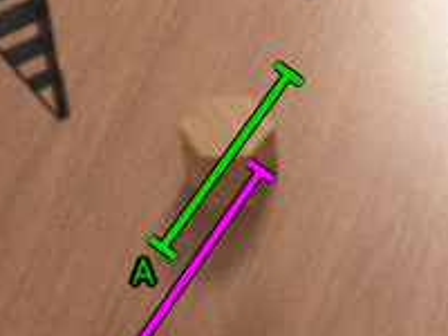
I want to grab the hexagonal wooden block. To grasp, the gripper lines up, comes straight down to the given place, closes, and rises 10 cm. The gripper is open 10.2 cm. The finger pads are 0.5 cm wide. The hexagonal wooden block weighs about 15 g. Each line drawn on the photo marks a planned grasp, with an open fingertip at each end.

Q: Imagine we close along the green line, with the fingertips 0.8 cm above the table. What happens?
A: It's held firmly, and lifts cleanly.
